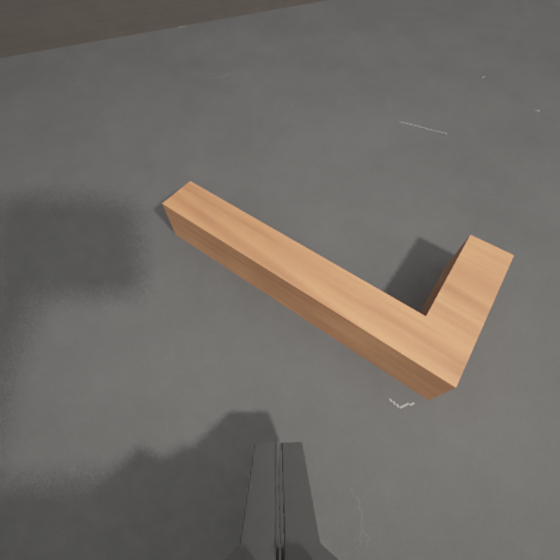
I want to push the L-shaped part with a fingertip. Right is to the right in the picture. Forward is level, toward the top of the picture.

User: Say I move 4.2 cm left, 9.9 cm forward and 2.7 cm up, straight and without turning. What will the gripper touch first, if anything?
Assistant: Nothing

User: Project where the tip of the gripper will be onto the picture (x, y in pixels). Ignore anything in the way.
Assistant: [175, 175]

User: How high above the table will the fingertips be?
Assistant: 4.4 cm
